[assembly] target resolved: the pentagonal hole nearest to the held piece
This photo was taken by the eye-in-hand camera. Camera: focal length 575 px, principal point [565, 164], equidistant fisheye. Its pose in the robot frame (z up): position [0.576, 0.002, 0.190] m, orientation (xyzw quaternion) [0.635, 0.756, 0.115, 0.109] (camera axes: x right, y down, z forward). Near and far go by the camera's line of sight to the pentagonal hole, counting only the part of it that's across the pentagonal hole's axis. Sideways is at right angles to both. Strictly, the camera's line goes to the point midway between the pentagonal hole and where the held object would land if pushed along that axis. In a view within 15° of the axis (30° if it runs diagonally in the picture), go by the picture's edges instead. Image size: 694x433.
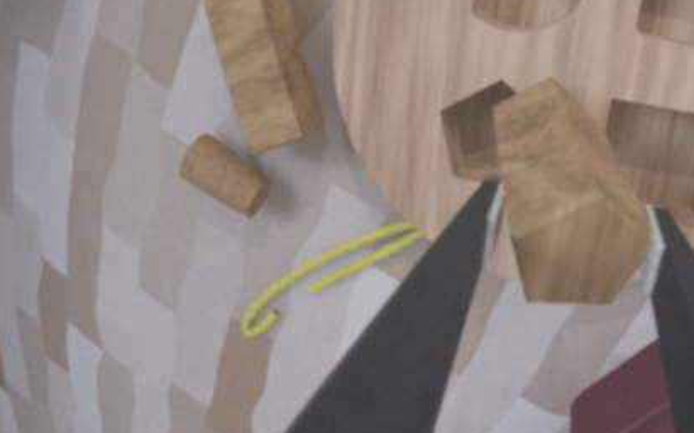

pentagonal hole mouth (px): [493, 138]
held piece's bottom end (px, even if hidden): [542, 125]
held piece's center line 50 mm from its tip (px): [569, 216]
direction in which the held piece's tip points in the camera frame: [-0.16, -0.49, 0.86]
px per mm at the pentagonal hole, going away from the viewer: 2.9
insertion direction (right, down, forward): [0.02, -0.31, 0.95]
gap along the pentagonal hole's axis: 8 mm
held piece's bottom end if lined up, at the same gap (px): [490, 144]
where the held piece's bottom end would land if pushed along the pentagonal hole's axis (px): [543, 120]

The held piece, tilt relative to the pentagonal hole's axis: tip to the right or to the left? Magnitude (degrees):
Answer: left, 14°

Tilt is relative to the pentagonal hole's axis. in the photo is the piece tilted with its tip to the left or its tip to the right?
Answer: left

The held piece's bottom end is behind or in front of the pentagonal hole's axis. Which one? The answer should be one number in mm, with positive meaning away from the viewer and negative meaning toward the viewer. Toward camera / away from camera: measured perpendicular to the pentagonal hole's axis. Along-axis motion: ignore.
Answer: -12

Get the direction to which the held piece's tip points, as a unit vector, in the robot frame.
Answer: [-0.16, -0.21, -0.96]

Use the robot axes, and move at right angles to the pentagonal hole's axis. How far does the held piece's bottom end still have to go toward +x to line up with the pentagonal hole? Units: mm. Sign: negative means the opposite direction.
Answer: 9

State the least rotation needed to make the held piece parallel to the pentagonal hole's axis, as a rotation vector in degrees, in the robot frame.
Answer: [12, -10, 0]

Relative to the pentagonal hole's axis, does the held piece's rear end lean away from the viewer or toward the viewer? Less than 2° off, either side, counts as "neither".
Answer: away

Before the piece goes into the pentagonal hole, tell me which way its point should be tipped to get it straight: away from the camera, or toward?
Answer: Away

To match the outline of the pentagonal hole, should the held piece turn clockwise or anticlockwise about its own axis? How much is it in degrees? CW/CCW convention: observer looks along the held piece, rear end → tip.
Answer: 0°

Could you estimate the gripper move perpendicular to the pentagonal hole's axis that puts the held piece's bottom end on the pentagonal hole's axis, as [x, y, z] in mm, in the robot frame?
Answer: [8.9, -15.2, 0.0]
